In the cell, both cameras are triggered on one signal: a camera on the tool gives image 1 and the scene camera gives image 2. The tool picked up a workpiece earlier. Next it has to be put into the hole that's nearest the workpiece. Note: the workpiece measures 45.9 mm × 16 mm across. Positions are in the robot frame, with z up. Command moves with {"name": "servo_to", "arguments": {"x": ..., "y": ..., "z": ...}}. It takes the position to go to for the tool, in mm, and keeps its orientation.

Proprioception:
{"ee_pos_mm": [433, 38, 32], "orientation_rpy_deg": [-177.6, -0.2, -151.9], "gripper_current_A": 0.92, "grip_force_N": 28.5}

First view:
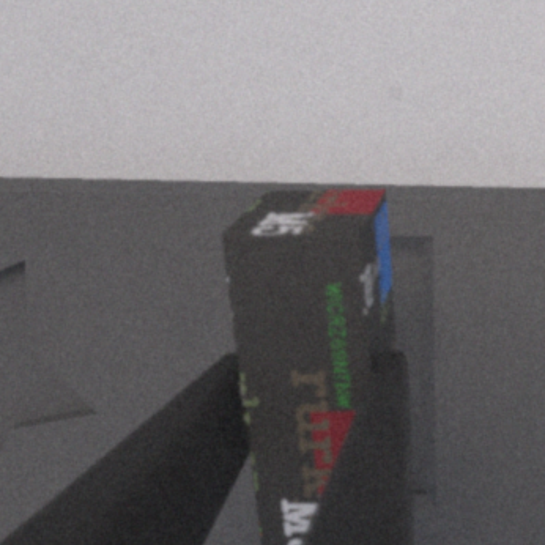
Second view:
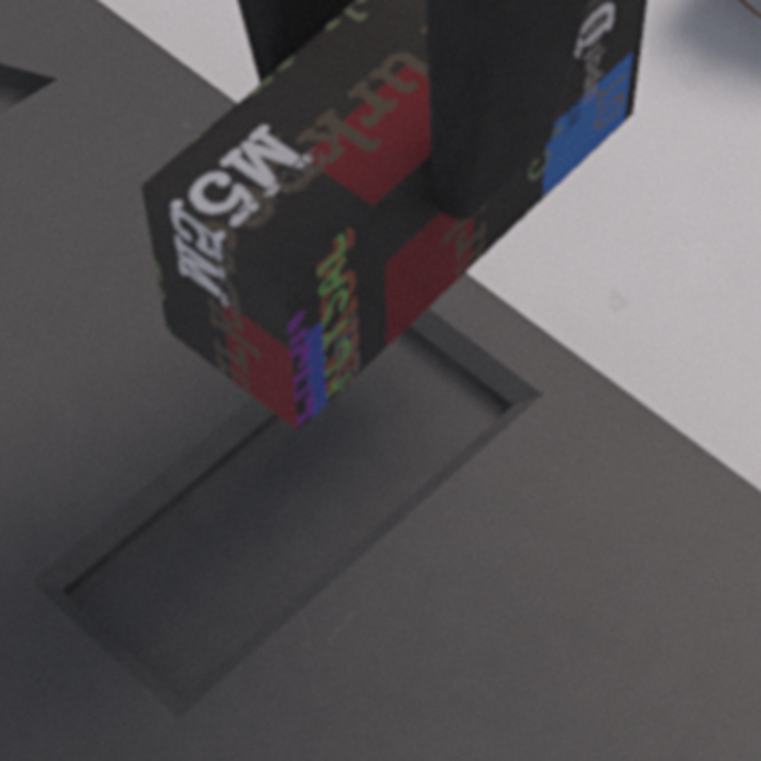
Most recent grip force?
28.5 N
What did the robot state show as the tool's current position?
[433, 38, 32]
